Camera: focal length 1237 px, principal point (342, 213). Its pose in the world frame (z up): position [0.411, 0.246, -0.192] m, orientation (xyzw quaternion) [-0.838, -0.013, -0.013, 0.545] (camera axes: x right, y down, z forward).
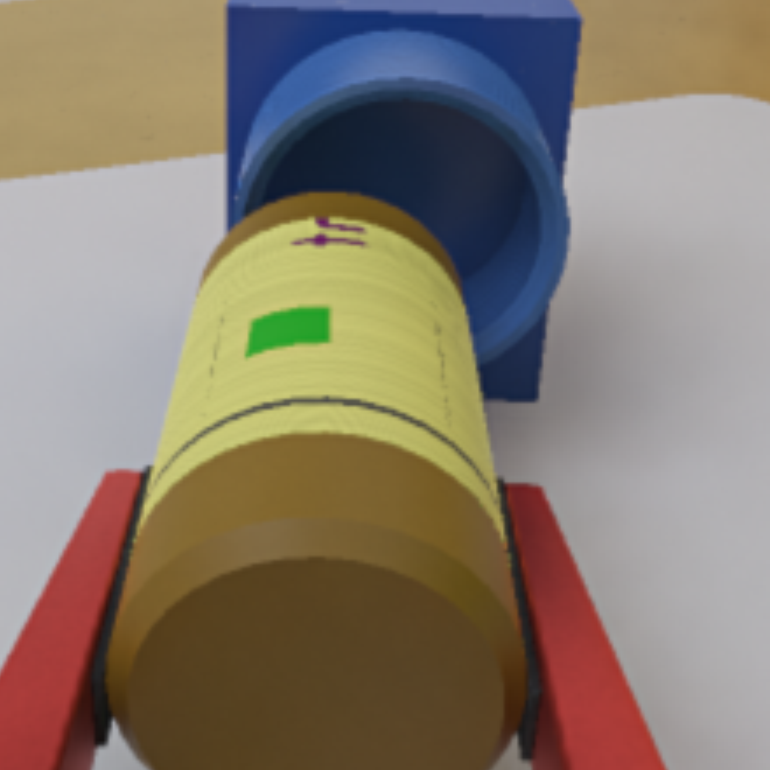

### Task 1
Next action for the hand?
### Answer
Shift the gripped container 8.8 mm right and 8.6 mm to the near side. Then push it straight in.
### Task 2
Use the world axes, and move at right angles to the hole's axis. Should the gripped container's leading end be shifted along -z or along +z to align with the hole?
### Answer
+z
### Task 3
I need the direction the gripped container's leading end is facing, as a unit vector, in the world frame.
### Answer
[0.00, 1.00, 0.00]
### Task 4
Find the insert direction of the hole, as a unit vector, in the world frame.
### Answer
[0.00, 1.00, 0.00]
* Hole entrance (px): (400, 239)
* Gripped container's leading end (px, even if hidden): (330, 307)
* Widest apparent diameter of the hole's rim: 286 px
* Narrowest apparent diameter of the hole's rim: 258 px
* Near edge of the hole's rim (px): (399, 104)
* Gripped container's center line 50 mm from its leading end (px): (320, 576)
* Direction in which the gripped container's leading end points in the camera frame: [0.01, -0.41, 0.91]
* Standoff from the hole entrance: 1.4 mm
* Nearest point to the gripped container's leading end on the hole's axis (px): (400, 244)
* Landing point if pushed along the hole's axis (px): (330, 302)
